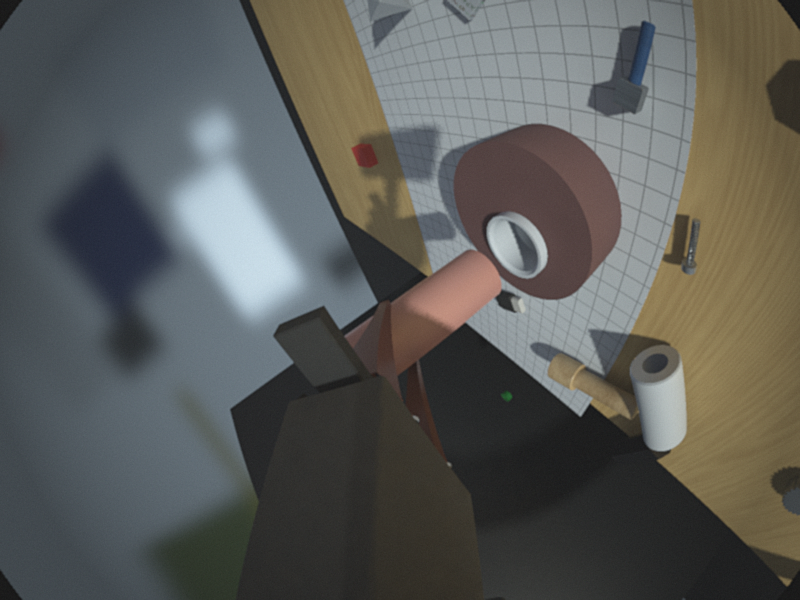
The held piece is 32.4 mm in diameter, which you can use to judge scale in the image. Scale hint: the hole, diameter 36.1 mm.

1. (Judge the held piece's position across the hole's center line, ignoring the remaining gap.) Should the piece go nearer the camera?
Yes
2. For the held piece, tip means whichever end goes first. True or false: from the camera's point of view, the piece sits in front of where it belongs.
False
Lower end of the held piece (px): (480, 273)
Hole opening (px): (512, 248)
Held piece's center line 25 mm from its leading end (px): (450, 296)
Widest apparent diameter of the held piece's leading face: 55 px
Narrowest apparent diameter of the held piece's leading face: 27 px
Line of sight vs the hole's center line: 54 deg
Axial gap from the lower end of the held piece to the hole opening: 2.67 cm
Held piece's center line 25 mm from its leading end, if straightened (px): (449, 296)
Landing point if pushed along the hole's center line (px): (509, 250)
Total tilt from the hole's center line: 2 deg
